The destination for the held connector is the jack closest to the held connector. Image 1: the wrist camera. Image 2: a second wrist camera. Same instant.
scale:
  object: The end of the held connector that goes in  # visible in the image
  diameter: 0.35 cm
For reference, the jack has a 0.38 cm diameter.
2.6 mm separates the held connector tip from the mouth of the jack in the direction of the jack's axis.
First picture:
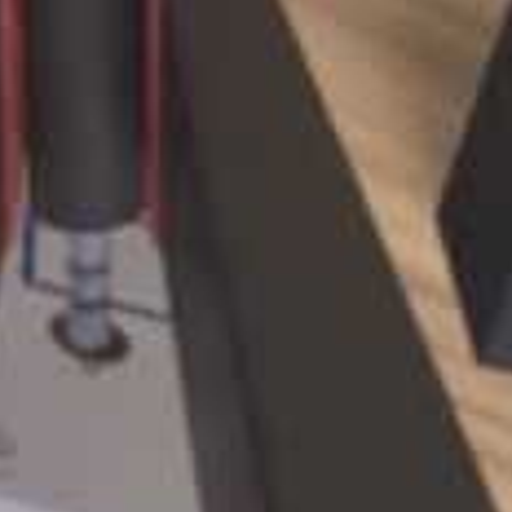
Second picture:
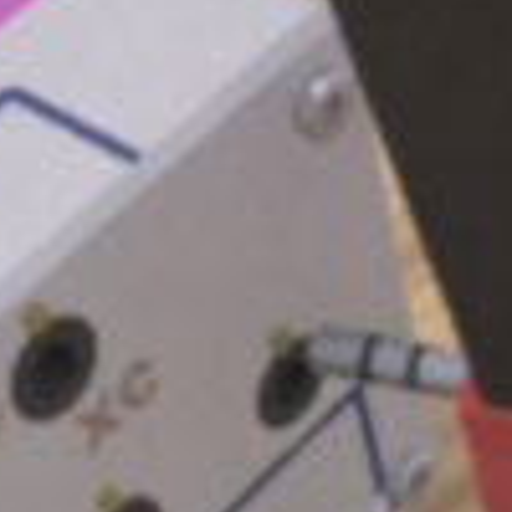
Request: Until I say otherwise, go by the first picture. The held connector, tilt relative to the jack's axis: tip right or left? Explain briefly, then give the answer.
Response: Tip at [89, 340]
30 mm back along its center line: [83, 27]
If it were straight, that would be at [201, 33]
The difference has a component of 111.5 px left
At about 12.77 px/mm, that's 111.5 / 12.77 = 8.7 mm
Its tail end leans asin(8.7 / 30) = 17° that way, so its tip points right
=> right
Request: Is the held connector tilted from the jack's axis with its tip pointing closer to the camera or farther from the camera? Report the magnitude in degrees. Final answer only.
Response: farther, 7 deg
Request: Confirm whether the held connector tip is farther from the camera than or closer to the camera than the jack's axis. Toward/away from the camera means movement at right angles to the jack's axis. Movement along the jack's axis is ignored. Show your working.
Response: The first picture: tip at [89, 340], jack at [89, 337]
The second picture: tip at [314, 347], jack at [291, 383]
Let g be the gap along the axis, d the offset away from the first picture's camera, and s the offset to the right in the first picture
s ≈ 0.1 mm
In the first picture it looks -0.3 mm out along the axis: 0.85 g + 0.53 d = -0.3
In the second picture it looks -3.0 mm across the axis (down is positive): 0.65 d + 0.76 s = -3.0
Solving: g = 2.6 mm, d = -4.7 mm
=> closer
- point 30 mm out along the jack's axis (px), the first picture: [198, 39]
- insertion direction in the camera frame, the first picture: [-0.29, 0.88, 0.37]
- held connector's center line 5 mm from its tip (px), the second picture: [380, 360]
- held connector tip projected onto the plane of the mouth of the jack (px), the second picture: [286, 332]
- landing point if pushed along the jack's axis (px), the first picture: [80, 366]
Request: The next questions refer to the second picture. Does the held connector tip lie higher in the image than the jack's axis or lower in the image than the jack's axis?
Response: higher
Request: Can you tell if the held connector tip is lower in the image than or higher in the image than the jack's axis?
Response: higher
